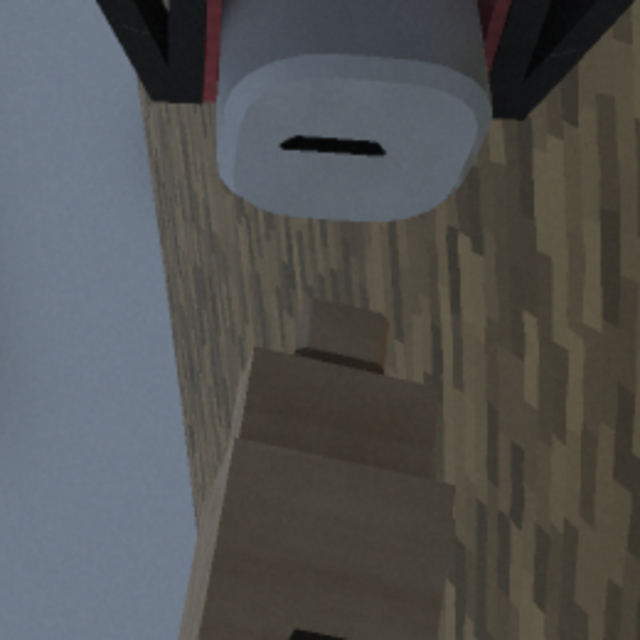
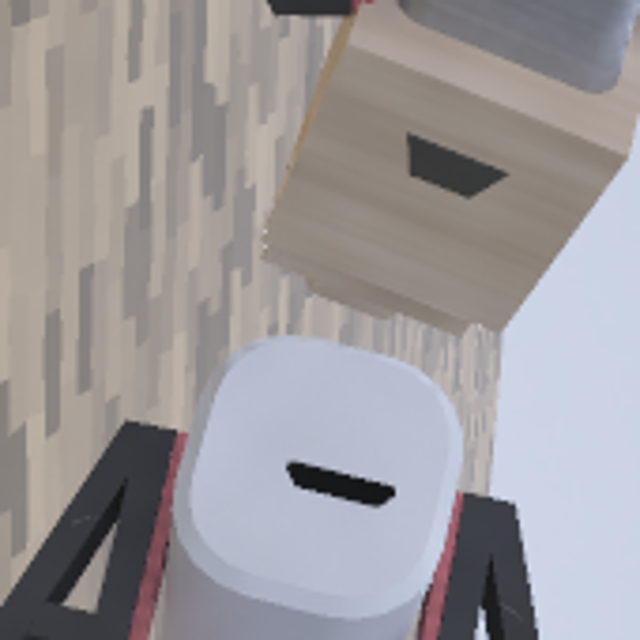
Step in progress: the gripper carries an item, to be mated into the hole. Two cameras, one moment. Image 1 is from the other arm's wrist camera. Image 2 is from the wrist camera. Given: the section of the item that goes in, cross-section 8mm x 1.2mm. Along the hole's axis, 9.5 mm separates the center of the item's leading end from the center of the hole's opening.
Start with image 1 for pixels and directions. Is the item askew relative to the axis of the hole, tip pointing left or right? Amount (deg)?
Right, 8°
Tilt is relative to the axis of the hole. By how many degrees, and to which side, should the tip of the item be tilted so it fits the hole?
8° to the left
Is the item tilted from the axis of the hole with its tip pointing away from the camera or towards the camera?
Away
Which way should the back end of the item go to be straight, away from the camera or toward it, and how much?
Away from the camera, 2 degrees.
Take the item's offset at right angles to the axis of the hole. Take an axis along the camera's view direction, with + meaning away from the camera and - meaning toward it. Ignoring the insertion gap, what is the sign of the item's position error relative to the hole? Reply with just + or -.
+
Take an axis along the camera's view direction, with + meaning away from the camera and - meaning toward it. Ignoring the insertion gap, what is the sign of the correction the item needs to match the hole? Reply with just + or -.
-
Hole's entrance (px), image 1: x=333, y=145
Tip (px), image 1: x=347, y=308
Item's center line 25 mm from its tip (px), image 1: x=308, y=582
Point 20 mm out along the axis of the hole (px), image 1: x=342, y=366
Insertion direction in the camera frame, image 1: [0.07, -0.95, 0.31]
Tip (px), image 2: x=349, y=301
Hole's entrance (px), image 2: x=339, y=485
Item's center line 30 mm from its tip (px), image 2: x=466, y=90
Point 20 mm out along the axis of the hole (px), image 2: x=372, y=365
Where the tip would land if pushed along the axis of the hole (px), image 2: x=336, y=359
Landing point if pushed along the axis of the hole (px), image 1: x=343, y=215
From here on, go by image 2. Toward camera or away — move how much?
11.2 mm toward the camera.
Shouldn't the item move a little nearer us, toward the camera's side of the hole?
Yes
